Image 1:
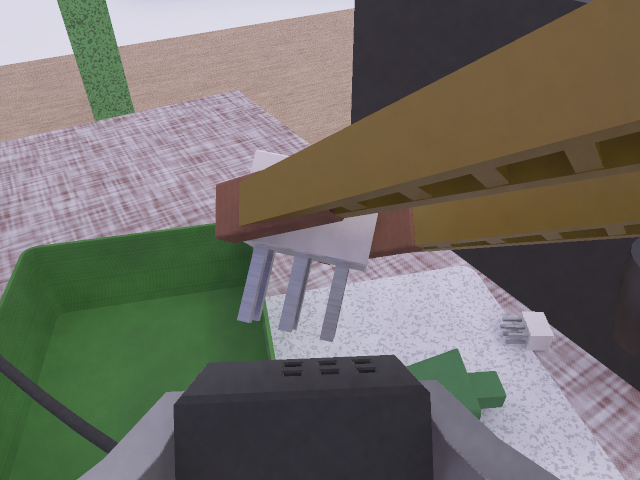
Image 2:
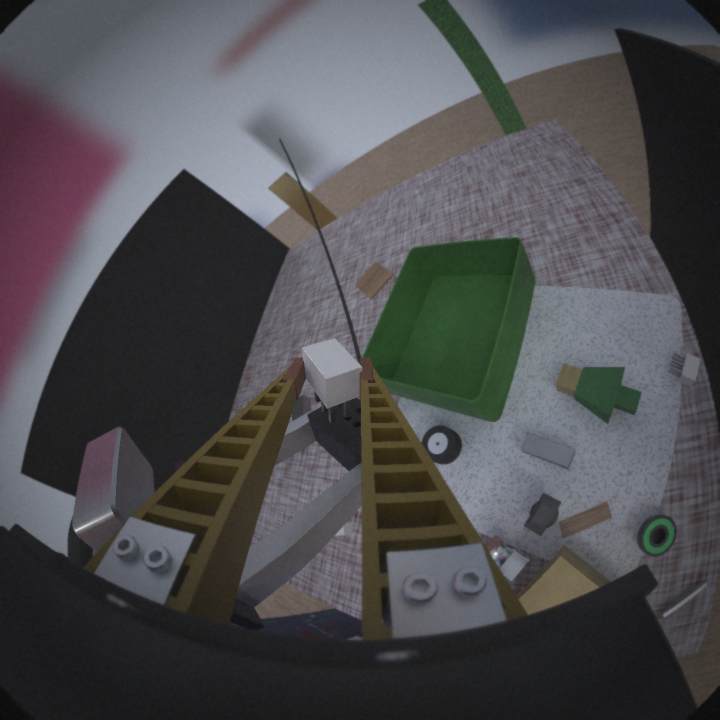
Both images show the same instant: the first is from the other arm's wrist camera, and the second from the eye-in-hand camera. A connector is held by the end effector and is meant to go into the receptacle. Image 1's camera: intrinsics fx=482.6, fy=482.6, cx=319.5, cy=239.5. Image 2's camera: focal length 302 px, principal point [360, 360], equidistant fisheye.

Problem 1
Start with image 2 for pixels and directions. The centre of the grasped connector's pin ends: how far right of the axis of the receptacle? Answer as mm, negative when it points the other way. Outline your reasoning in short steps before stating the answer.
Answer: Leading end at [331, 408], receptacle at [363, 420]
Gap along the axis ≈ 10.5 mm
Pushed straight in, it lands at [336, 423]
Its miss has a component of 26.8 px left
Scale that way ≈ 1.93 px/mm
Offset = 26.8 / 1.93 = 13.9 mm
So: -13.9
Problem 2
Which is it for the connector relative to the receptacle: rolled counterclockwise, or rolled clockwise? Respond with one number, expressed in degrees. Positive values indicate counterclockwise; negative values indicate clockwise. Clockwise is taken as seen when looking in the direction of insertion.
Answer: -7
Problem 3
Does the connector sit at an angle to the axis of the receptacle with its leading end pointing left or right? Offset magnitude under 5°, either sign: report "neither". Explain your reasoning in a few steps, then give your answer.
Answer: Leading end at [331, 408]
30 mm back along its center line: [330, 360]
If it were straight, that would be at [317, 355]
The difference has a component of 12.0 px right
At about 2.24 px/mm, that's 12.0 / 2.24 = 5.4 mm
Its tail end leans asin(5.4 / 30) = 10° that way, so its leading end points left
So: left
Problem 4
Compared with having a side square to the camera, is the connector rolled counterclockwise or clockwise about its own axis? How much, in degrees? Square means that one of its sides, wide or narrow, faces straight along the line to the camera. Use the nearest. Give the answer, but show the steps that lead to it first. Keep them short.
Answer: Across its leading end, its midline runs from [322, 411] to [341, 404]
Square to the camera, that would run from [321, 408] to [342, 407]
So it's rolled about 26° counterclockwise
So: 26° counterclockwise
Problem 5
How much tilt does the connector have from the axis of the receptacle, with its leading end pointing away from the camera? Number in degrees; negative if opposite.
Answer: +11
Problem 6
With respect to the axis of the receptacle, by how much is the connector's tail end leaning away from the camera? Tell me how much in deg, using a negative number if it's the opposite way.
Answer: -11
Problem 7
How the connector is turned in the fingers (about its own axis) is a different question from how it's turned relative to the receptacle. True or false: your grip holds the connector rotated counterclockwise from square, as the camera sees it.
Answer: True
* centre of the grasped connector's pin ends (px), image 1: [287, 329]
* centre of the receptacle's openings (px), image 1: [328, 367]
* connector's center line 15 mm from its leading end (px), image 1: [304, 255]
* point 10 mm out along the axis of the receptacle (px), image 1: [327, 321]
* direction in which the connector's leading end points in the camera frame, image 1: [-0.22, 0.97, -0.10]
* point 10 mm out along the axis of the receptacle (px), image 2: [359, 404]
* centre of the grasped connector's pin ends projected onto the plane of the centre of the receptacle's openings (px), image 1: [289, 382]
